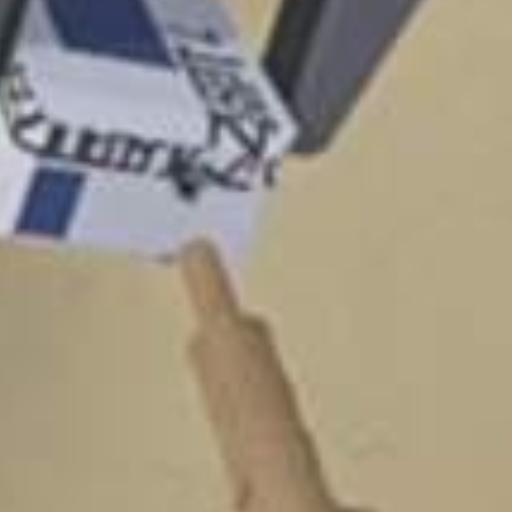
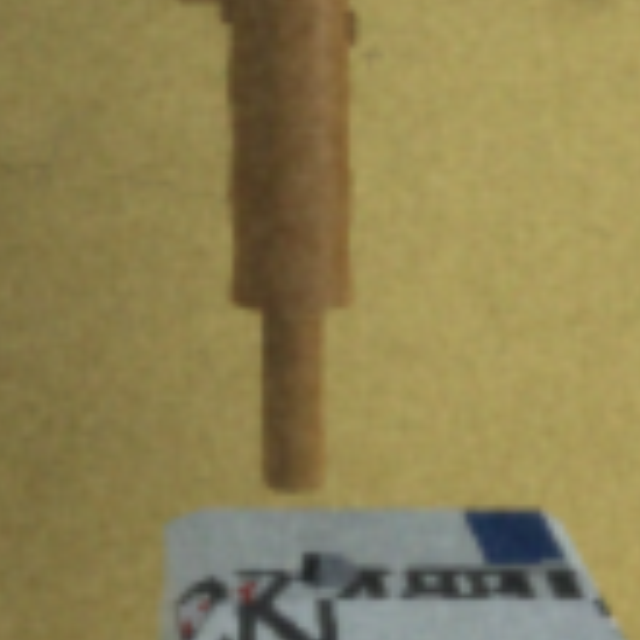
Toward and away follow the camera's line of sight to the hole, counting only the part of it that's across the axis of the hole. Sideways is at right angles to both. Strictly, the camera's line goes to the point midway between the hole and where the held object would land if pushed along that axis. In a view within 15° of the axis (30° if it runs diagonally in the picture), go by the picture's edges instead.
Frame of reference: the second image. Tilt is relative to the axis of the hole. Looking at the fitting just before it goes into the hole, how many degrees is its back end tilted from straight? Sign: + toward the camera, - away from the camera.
-7°
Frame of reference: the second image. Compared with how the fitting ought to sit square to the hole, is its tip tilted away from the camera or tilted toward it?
Toward it
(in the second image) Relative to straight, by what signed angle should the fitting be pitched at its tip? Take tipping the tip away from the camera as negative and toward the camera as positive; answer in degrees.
-7°
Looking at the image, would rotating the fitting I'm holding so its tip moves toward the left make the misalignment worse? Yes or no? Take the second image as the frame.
No
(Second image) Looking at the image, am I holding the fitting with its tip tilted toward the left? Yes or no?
No
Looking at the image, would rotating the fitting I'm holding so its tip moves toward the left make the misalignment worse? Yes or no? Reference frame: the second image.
No
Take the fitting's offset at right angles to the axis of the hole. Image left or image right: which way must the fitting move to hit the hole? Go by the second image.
Image right
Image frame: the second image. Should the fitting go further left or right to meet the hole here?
right
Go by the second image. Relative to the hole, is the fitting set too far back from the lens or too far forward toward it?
Too far back from the lens, 5.3 mm.
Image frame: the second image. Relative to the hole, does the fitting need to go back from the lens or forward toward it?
Forward toward the lens, 5.3 mm.
